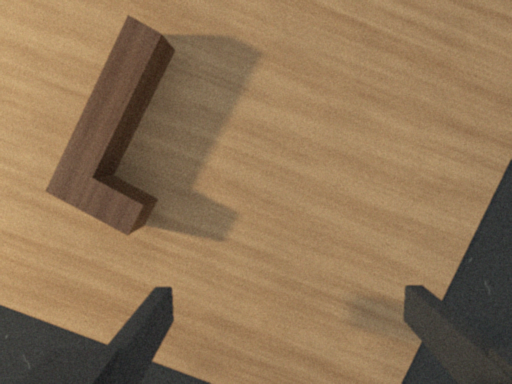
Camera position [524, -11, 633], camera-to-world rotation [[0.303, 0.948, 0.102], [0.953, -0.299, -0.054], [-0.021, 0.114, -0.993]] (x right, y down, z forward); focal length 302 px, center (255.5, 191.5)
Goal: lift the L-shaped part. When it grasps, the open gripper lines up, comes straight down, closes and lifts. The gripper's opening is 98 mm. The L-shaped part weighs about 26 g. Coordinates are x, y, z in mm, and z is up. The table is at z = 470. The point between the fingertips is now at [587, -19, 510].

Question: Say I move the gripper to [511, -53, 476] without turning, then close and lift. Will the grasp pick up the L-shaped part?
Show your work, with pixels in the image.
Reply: Open fingertips: [85, 158] and [272, 155]
Their height above the table: 6 mm
Way in: a finger hits the L-shaped part at [54, 173].
Answer: No.

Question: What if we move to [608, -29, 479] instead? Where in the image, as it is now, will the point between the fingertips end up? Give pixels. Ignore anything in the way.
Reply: [277, 315]

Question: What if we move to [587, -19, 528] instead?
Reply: [291, 326]

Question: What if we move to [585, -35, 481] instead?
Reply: [253, 282]

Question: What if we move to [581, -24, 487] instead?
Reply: [271, 274]

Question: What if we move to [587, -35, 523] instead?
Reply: [250, 330]

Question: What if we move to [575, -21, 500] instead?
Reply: [274, 270]
